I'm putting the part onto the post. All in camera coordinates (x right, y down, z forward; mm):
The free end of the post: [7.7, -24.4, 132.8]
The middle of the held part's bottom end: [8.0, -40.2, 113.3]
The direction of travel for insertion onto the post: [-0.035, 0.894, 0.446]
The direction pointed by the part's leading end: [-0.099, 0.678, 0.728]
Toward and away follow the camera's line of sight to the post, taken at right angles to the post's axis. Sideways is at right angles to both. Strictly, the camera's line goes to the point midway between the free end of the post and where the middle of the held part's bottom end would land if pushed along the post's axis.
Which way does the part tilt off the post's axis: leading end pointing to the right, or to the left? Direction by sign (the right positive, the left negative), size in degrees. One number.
-5
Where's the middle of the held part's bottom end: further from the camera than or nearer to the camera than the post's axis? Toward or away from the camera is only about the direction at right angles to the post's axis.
nearer
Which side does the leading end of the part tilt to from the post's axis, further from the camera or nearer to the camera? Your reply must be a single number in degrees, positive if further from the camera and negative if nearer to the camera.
+20
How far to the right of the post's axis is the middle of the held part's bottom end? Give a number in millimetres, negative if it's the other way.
0
